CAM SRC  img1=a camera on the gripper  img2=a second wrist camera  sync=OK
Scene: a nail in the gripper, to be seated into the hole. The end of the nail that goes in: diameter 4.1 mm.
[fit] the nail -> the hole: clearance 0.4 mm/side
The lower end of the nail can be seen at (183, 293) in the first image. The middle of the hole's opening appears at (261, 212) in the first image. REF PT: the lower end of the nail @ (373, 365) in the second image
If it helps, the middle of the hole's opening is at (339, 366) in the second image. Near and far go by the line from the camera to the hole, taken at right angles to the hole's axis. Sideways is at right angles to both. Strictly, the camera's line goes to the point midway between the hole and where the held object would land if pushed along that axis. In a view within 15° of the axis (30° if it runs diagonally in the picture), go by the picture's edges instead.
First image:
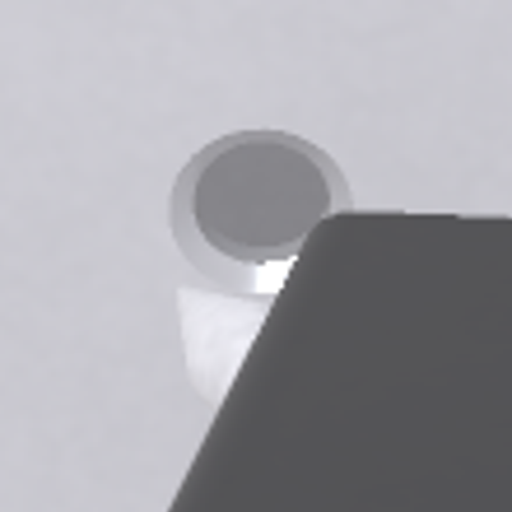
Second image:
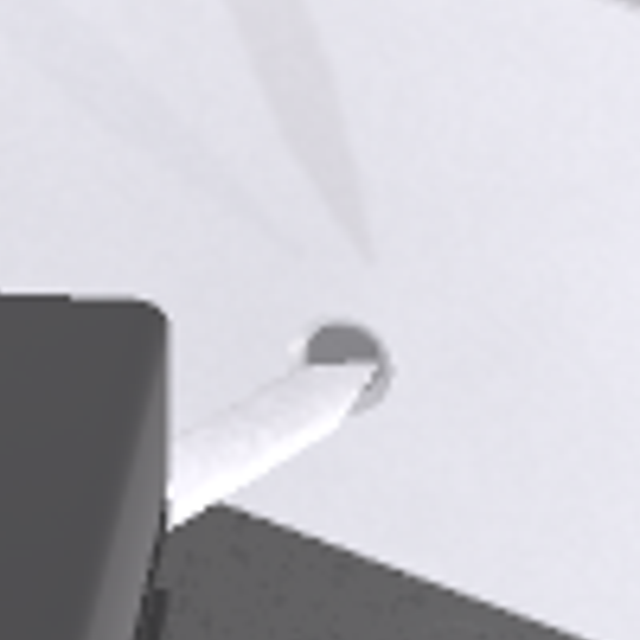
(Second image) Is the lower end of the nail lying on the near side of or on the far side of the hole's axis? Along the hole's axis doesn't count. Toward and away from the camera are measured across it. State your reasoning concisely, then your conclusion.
The second image: tip at (373, 365), hole at (339, 366)
The first image: tip at (183, 293), hole at (261, 212)
Let g be the gap along the axis, d the offset away from the second image's camera, and s the offset to the right in the second image
s ≈ 1.8 mm
In the second image it looks -1.0 mm out along the axis: 0.45 g + 0.89 d - 0.01 s = -1.0
In the first image it looks 3.1 mm out along the axis: 0.39 g - 0.87 d - 0.3 s = 3.1
Solving: g = 3.2 mm, d = -2.7 mm
=> near side
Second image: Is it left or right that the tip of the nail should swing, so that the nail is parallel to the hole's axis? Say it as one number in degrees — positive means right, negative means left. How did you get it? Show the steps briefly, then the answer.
Tip at (373, 365)
10 mm back along its center line: (272, 424)
If it were straight, that would be at (335, 437)
The difference has a component of 61.7 px left
At about 18.06 px/mm, that's 61.7 / 18.06 = 3.4 mm
Its back end leans asin(3.4 / 10) = 20° that way, so its tip points right
=> -20
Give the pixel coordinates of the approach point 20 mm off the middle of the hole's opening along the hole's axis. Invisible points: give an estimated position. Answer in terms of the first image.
(247, 451)
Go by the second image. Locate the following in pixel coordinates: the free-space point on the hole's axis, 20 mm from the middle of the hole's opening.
(255, 515)
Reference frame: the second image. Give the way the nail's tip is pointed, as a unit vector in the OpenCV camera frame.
[0.50, -0.28, 0.82]
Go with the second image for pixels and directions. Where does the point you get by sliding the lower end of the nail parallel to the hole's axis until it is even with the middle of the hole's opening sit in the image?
(384, 344)
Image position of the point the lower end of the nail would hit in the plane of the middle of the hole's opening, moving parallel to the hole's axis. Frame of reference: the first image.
(187, 258)
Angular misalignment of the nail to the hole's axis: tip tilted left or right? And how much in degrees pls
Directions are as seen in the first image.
22° left
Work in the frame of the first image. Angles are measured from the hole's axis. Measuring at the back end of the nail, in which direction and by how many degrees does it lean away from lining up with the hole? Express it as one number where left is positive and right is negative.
-22°
